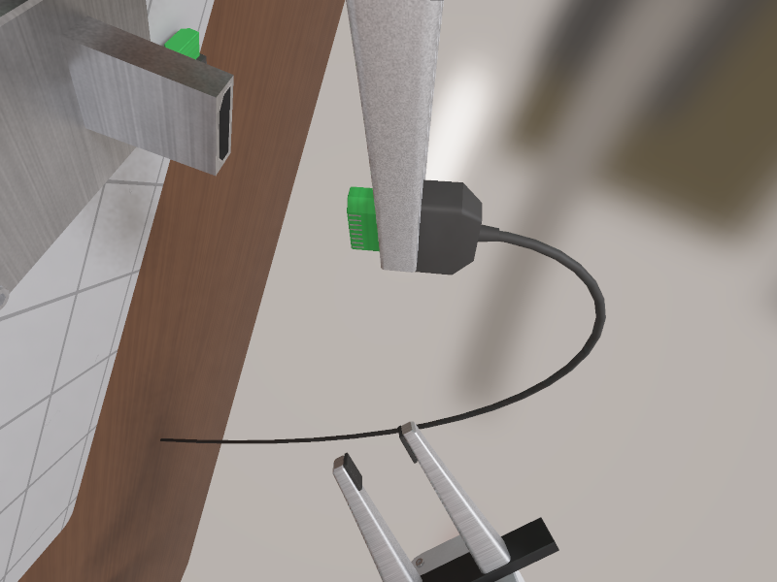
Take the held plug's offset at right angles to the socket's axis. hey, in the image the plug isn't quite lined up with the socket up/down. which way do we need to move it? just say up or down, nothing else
up

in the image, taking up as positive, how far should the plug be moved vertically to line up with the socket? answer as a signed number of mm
+12.5 mm

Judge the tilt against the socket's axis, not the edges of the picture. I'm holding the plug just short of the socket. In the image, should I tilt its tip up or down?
Up

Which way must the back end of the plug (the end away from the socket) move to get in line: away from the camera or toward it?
Away from the camera

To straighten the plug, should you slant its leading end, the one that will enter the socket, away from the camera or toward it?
toward

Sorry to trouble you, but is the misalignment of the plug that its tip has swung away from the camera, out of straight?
Yes

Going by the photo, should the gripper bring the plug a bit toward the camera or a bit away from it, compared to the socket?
A bit toward the camera, 3.6 mm.

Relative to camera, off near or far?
Far
